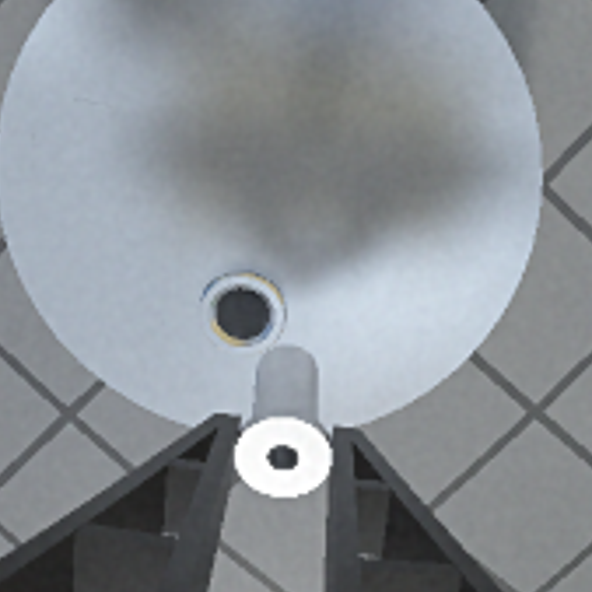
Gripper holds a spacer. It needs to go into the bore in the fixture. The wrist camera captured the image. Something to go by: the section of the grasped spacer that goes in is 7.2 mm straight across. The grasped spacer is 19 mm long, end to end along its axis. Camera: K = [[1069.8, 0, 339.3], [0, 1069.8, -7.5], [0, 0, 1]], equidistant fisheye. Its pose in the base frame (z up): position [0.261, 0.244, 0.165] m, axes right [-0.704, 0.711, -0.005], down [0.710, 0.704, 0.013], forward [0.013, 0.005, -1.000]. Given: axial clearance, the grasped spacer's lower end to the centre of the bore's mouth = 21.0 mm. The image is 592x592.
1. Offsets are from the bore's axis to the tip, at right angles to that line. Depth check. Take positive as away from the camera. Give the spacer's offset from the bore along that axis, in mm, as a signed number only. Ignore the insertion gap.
-1.7

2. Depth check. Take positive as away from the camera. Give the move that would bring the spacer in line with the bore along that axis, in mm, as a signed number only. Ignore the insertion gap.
+1.7

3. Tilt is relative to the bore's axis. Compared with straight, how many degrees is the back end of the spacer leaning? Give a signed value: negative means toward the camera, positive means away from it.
+7.0°

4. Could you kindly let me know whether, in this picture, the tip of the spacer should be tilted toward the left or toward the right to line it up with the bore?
The tip should be tilted toward the right.

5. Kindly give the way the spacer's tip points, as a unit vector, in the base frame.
[-0.07, -0.11, -0.99]

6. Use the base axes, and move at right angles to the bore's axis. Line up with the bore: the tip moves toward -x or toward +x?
+x

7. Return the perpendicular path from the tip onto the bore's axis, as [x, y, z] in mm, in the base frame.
[5.2, -5.2, 0.0]
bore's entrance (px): (241, 315)
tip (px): (287, 371)
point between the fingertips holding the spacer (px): (285, 439)
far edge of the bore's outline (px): (236, 340)
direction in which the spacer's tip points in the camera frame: [-0.02, -0.14, 0.99]
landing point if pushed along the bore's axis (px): (295, 316)
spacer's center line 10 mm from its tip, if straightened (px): (282, 404)
